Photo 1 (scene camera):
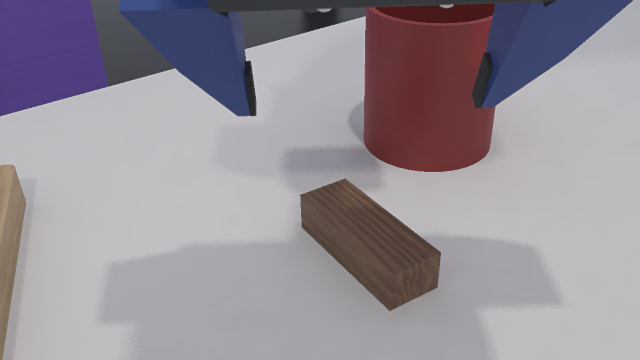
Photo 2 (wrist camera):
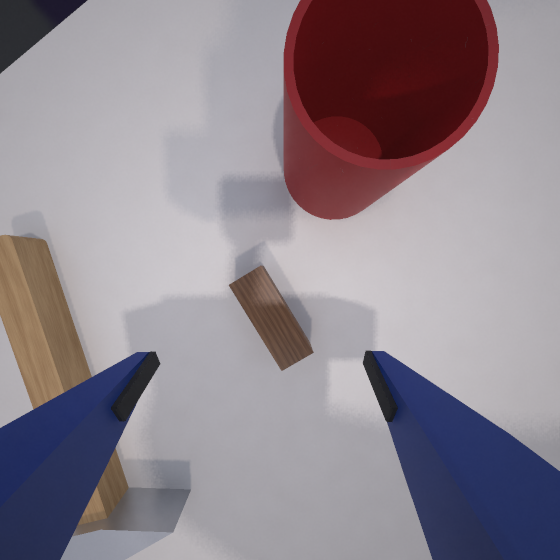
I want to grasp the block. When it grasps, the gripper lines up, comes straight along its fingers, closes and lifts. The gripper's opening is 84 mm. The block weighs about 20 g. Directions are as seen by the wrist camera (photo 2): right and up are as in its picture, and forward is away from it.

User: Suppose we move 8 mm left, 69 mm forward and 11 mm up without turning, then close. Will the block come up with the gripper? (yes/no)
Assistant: yes

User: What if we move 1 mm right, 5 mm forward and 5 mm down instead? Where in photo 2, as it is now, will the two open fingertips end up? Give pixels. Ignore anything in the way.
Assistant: [167, 363] and [360, 362]

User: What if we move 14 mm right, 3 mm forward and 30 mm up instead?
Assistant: [195, 284] and [393, 282]

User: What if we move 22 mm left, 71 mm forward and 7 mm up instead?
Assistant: [183, 312] and [296, 312]
